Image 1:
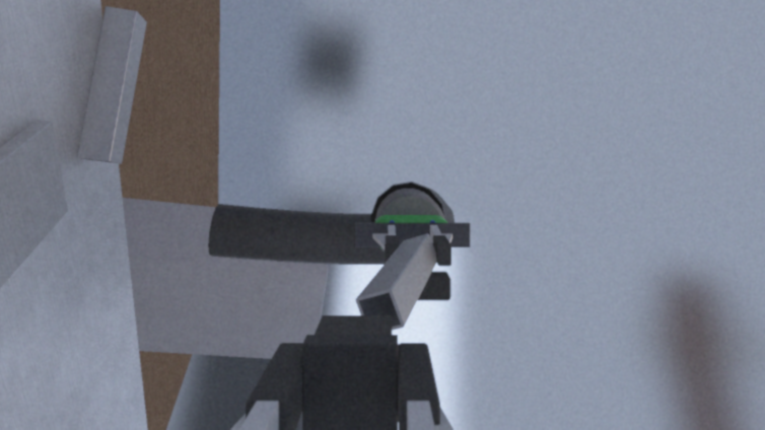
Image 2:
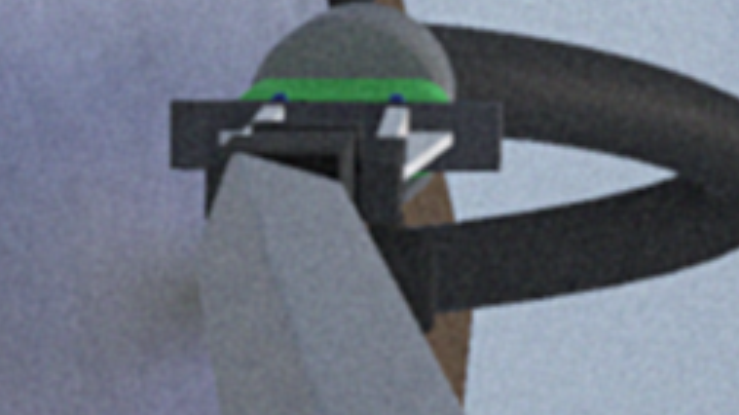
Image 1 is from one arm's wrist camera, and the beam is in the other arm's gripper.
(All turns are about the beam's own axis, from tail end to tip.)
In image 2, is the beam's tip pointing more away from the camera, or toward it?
away

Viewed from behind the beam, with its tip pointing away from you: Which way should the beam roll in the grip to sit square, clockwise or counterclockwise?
counterclockwise
